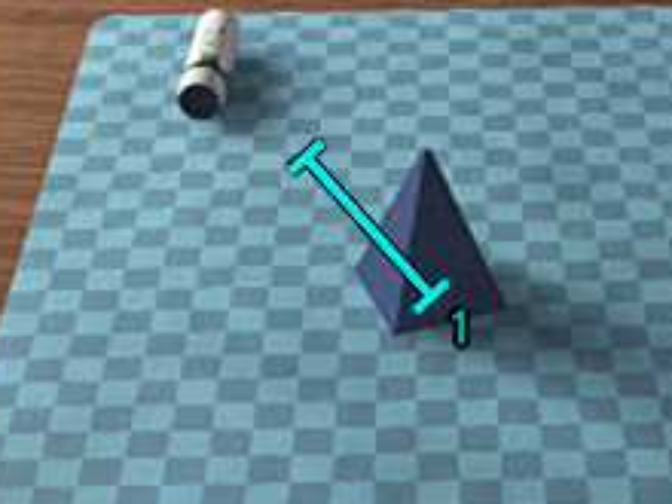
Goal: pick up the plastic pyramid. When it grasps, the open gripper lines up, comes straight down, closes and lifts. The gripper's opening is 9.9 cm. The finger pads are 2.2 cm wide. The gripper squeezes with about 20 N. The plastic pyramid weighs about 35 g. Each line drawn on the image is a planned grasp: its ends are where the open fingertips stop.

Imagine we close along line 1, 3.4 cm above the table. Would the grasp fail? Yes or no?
Yes
